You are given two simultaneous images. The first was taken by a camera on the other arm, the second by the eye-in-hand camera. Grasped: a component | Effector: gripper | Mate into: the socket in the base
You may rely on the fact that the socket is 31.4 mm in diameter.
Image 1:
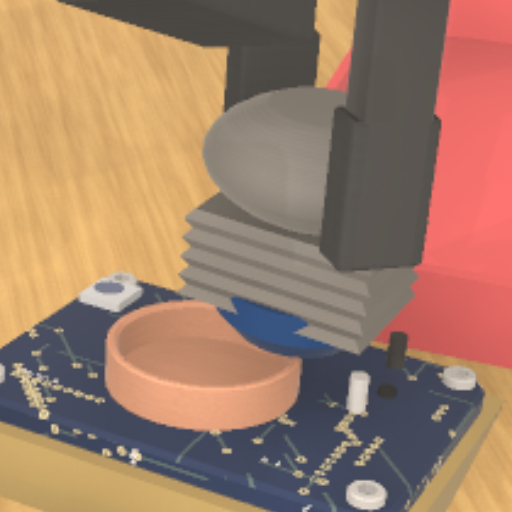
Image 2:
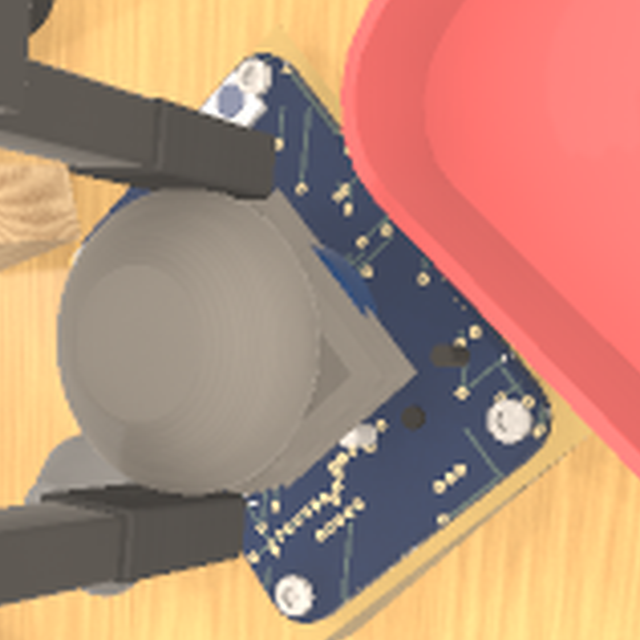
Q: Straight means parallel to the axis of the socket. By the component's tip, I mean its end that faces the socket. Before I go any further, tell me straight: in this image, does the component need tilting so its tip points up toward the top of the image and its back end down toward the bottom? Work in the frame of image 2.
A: No

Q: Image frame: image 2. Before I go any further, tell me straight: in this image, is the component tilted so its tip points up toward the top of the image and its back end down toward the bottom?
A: Yes

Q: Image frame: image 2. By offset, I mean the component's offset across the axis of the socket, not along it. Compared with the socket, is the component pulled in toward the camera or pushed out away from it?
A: Pulled in

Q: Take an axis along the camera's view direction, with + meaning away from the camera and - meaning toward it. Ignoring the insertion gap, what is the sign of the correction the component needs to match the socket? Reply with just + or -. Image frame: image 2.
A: +
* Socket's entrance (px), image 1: (205, 341)
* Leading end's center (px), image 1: (293, 328)
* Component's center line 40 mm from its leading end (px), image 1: (324, 123)
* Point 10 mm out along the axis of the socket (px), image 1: (208, 291)
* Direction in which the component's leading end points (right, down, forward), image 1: [-0.12, 0.88, 0.47]
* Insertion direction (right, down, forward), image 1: [-0.08, 0.90, 0.43]
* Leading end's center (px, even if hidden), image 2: (305, 337)
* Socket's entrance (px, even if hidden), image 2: (224, 324)
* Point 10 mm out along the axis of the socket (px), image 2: (188, 321)
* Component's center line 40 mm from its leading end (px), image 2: (149, 343)
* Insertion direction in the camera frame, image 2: [0.57, 0.04, 0.82]
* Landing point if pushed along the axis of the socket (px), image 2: (310, 337)
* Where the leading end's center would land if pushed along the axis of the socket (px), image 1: (292, 335)

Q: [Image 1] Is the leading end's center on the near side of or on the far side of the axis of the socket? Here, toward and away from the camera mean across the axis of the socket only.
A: Far side

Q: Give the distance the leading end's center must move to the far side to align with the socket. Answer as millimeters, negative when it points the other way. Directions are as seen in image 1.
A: -5.6

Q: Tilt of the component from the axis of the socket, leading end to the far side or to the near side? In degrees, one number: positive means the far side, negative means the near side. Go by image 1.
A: 2

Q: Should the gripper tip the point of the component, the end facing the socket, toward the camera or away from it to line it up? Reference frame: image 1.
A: Toward the camera
